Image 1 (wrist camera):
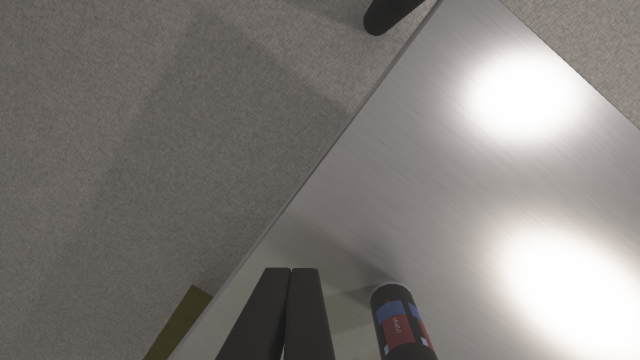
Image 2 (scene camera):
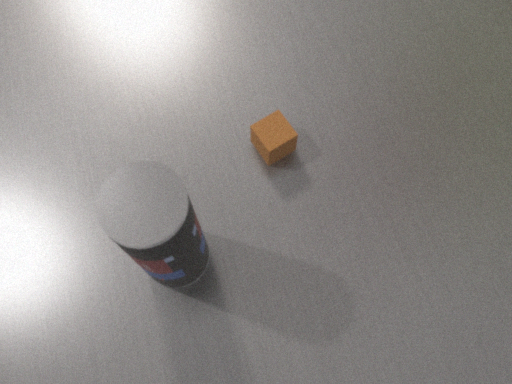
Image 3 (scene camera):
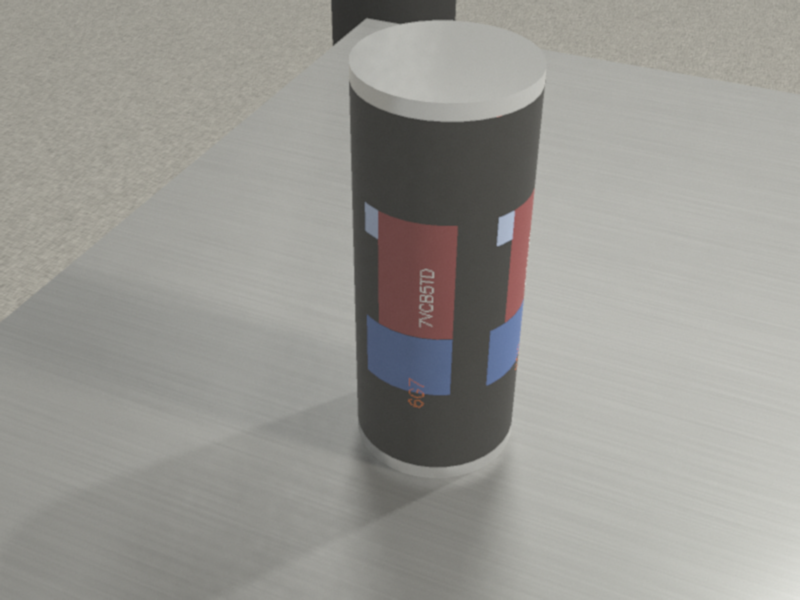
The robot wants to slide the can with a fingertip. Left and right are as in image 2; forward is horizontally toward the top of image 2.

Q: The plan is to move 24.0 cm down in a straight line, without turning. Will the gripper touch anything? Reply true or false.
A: false
